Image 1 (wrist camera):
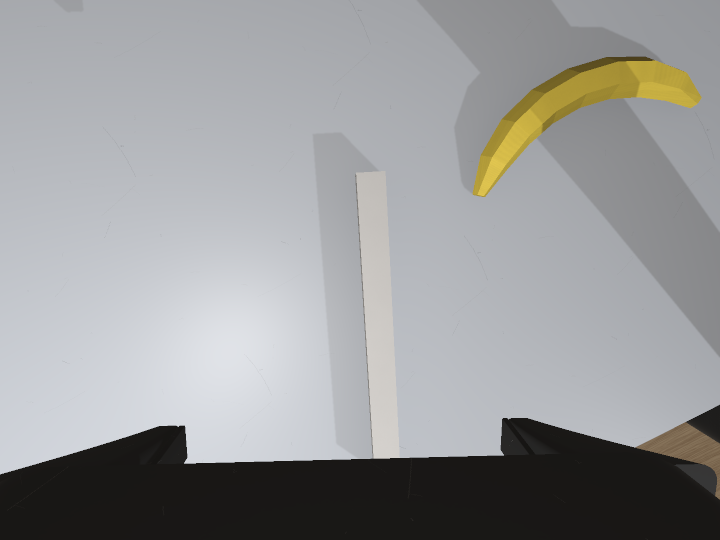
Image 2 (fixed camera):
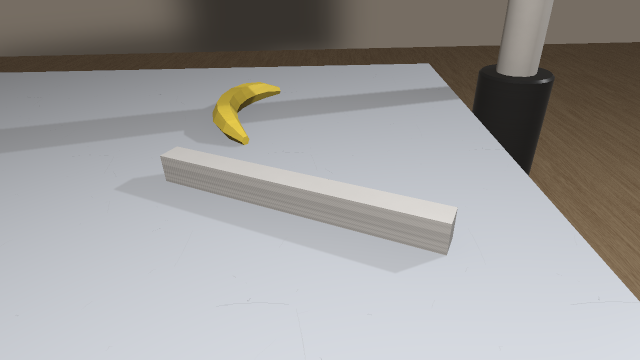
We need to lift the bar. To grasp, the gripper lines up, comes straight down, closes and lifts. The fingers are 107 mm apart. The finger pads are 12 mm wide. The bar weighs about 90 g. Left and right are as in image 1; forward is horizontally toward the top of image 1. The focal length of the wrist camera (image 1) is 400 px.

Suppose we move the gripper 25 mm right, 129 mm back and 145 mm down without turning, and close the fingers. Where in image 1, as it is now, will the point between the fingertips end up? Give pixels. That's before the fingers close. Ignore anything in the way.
[379, 485]

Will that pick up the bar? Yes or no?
Yes

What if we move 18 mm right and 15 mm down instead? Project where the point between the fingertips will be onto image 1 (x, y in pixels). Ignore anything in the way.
[393, 414]

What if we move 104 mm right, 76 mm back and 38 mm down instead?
[565, 535]
